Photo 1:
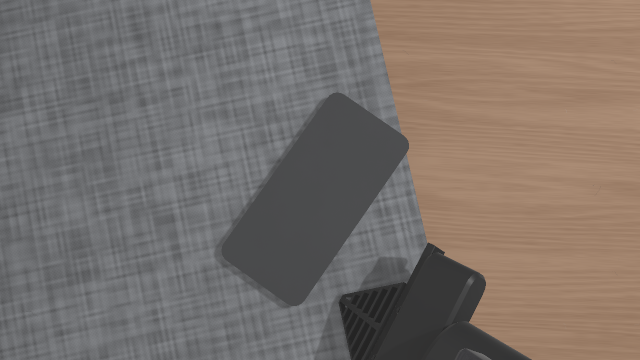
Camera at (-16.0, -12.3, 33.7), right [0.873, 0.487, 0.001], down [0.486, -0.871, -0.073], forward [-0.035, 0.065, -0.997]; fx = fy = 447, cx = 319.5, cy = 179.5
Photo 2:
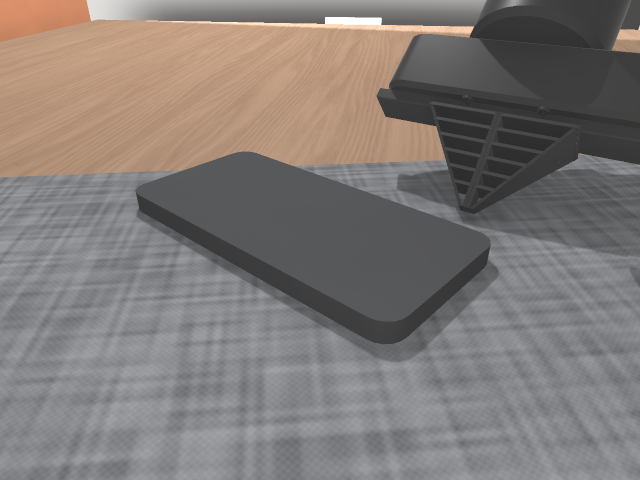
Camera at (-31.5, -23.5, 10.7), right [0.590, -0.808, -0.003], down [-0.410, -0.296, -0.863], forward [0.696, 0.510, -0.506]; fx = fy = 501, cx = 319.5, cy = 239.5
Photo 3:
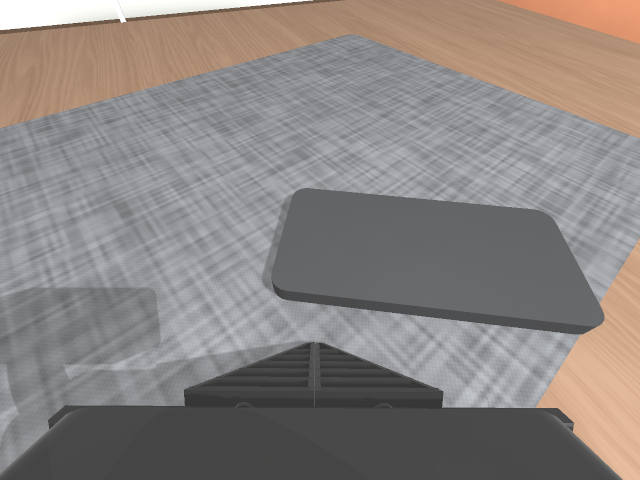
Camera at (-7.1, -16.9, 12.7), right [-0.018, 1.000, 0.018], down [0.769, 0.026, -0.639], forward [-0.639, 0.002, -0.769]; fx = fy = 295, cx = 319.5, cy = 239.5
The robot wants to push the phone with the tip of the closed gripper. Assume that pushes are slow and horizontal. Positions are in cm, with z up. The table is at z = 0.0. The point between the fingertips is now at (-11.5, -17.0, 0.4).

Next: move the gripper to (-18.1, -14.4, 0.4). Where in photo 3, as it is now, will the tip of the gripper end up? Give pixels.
(364, 230)

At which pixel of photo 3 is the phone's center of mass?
(422, 250)

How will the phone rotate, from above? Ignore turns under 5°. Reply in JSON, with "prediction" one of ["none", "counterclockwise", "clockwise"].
{"prediction": "clockwise"}

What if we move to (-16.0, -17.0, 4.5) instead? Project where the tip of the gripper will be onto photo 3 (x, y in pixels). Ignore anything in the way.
(318, 199)
